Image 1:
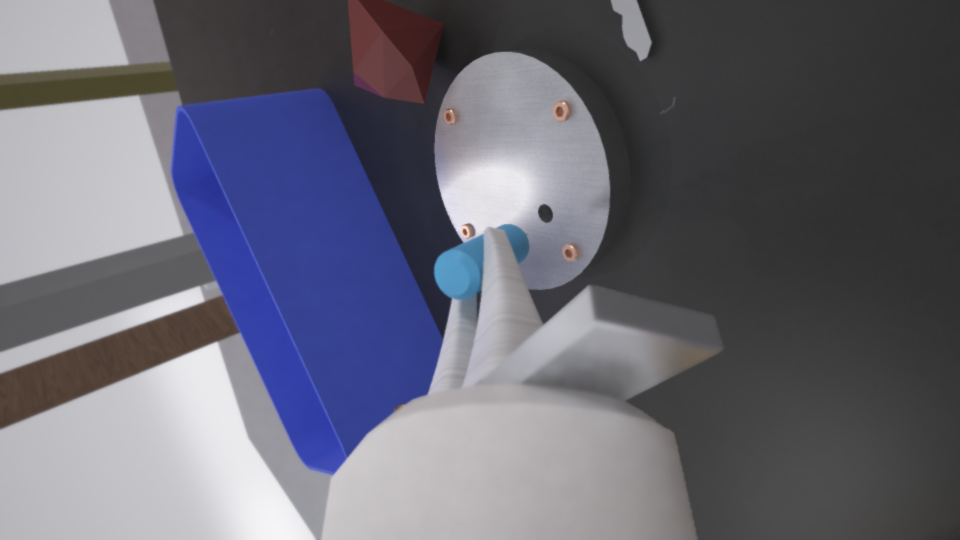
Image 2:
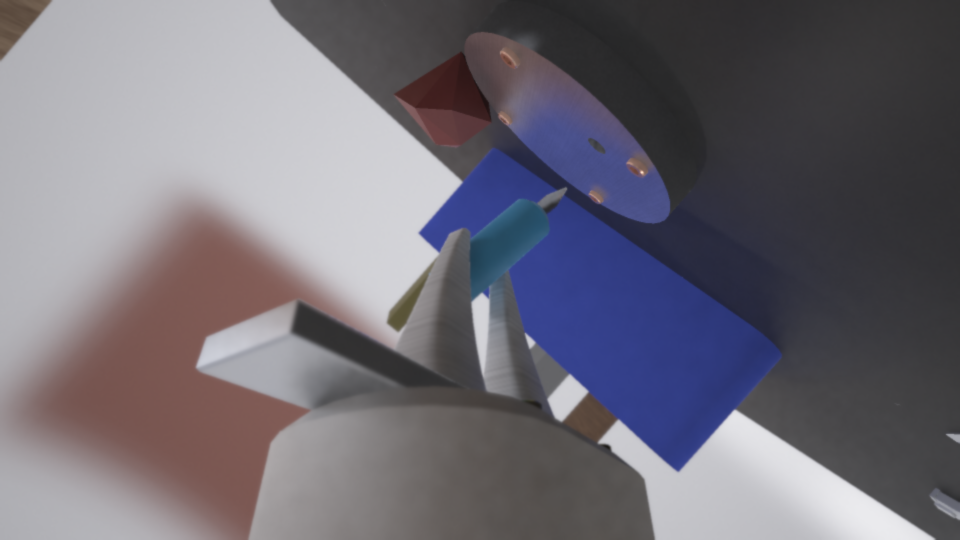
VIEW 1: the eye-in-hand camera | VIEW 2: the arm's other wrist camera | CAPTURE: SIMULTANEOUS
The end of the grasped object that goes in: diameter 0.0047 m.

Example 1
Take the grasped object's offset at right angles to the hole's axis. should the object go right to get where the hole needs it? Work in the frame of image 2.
no
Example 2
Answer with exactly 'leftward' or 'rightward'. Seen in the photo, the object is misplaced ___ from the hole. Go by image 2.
rightward
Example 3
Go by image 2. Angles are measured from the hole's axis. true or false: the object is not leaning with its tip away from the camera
false
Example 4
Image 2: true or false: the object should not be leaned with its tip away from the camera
true
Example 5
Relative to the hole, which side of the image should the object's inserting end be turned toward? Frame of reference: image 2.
Left
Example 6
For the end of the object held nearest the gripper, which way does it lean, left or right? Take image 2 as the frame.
left
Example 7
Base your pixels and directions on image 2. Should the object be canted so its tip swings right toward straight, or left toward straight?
Left
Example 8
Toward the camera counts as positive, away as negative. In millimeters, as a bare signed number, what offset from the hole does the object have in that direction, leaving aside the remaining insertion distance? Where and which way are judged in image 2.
7
